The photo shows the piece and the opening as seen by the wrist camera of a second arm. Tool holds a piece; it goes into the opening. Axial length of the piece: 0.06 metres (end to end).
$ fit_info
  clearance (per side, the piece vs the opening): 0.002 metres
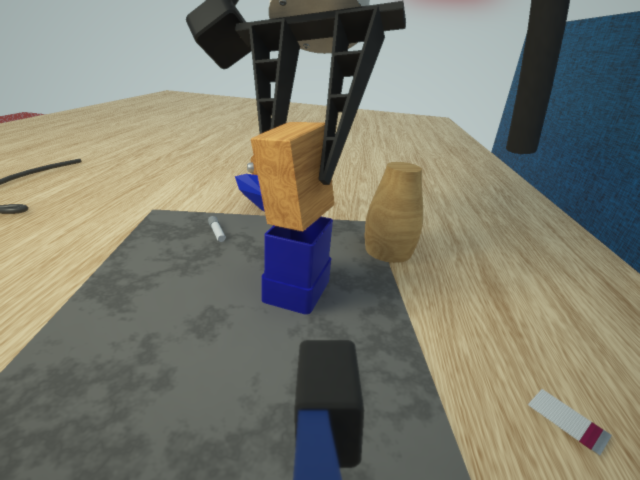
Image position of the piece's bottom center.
(302, 215)
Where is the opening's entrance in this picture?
(300, 226)
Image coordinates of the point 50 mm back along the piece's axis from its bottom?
(292, 145)
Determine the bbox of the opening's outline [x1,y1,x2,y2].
[266, 210, 331, 244]
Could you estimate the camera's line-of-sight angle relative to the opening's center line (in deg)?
64 deg
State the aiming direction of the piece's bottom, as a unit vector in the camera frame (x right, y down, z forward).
[0.10, 0.86, 0.49]
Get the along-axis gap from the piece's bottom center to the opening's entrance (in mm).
12.7 mm
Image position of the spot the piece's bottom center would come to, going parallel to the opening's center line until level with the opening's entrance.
(301, 231)
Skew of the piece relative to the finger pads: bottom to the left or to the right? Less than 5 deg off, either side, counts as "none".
none
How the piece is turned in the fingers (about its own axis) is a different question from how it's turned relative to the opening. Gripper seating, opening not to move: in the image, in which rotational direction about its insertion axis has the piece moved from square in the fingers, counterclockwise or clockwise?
Clockwise
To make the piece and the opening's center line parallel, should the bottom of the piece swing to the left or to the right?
Left
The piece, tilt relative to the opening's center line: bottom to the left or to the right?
Right
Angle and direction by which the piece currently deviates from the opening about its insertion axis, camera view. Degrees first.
13° clockwise
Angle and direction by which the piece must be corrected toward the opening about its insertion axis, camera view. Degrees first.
13° counterclockwise
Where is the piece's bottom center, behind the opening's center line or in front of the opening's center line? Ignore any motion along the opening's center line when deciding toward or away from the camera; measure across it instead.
In front
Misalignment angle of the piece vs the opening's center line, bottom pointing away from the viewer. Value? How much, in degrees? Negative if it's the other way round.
+2
